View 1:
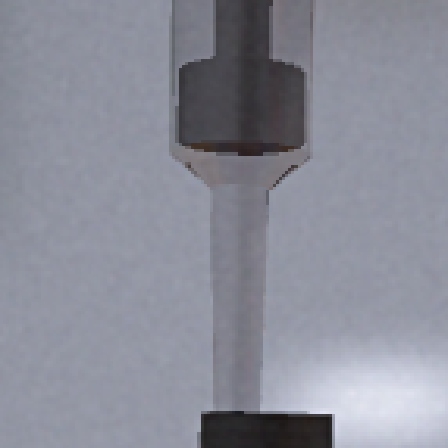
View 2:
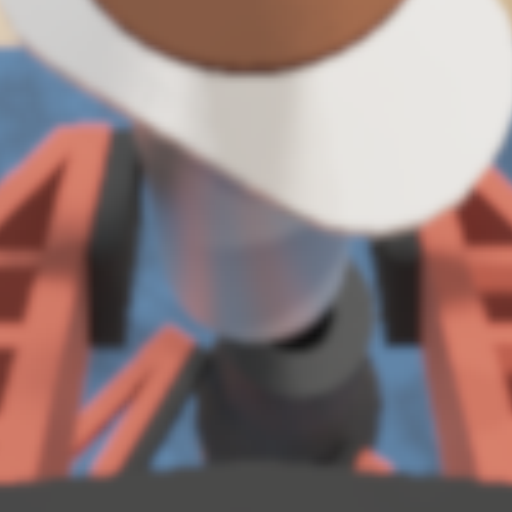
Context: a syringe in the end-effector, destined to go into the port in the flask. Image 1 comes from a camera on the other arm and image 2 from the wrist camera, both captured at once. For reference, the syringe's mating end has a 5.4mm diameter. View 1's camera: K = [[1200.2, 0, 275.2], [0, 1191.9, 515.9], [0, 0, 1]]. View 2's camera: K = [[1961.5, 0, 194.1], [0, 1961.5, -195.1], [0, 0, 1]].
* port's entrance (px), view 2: (295, 314)
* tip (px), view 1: (237, 411)

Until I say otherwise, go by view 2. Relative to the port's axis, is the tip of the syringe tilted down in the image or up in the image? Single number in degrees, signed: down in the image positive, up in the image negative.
0

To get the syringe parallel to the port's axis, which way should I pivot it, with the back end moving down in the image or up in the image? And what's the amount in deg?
0°
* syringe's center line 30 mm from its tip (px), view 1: (242, 79)
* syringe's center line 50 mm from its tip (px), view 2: (252, 137)

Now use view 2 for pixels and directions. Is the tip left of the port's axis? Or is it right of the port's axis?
left
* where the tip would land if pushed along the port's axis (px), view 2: (255, 312)
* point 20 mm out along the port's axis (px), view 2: (300, 258)
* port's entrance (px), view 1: (267, 413)
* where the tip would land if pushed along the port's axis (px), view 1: (237, 412)
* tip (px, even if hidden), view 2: (255, 312)
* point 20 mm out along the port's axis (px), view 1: (271, 197)
